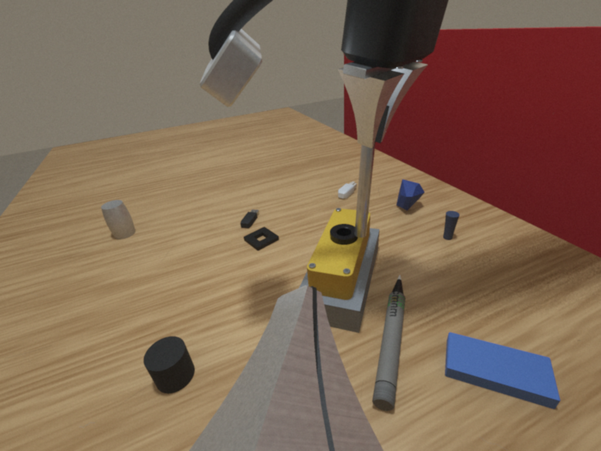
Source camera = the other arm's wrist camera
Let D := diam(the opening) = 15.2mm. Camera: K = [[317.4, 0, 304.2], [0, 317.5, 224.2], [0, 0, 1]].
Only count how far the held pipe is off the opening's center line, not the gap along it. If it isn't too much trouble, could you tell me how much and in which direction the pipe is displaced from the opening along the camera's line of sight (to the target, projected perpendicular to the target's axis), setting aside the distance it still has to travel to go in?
5.5 mm toward the camera

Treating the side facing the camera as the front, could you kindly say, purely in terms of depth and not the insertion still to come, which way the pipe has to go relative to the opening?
Toward the back

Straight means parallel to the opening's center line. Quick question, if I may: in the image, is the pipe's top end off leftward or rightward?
It is off 3° rightward.

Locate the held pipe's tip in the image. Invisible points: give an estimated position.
(360, 234)

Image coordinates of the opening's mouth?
(343, 231)

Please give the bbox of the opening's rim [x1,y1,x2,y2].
[336, 227, 351, 235]

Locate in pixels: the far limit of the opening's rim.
(344, 227)

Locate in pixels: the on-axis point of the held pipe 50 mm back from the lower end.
(364, 190)

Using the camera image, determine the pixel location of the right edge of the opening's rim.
(351, 231)

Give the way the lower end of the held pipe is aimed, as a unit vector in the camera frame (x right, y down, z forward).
[0.02, 0.84, 0.54]

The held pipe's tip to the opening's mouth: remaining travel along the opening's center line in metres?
0.0004 m

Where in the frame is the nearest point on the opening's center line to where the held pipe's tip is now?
(343, 230)

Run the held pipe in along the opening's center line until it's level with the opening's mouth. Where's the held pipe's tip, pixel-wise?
(360, 234)
